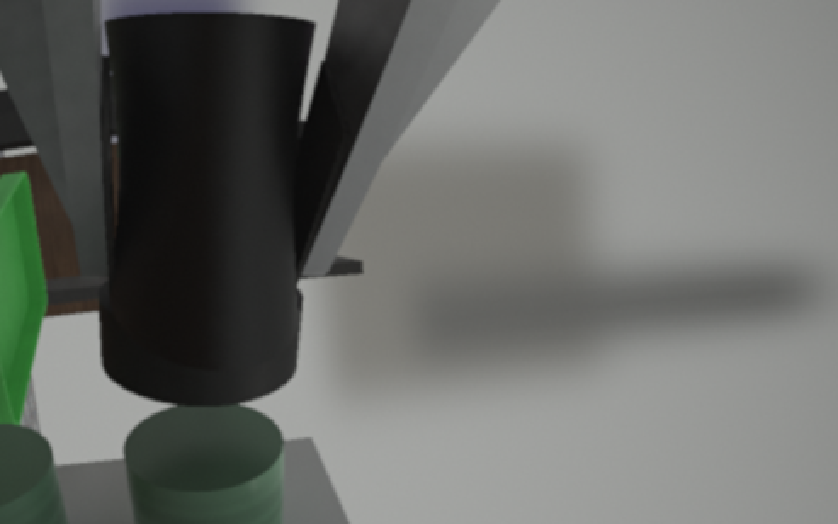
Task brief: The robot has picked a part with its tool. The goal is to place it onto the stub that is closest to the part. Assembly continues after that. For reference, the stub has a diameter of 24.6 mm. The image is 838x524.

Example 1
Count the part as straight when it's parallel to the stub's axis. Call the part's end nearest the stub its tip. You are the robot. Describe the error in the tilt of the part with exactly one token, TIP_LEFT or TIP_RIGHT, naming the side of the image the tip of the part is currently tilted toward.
TIP_LEFT

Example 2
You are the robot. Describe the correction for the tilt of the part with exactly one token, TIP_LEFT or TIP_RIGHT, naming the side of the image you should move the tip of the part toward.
TIP_RIGHT

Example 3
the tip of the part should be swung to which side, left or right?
right

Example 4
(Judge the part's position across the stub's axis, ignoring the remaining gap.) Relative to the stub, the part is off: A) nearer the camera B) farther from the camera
B

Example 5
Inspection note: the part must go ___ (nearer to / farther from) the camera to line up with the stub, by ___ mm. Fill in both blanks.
Nearer to, 2.3 mm
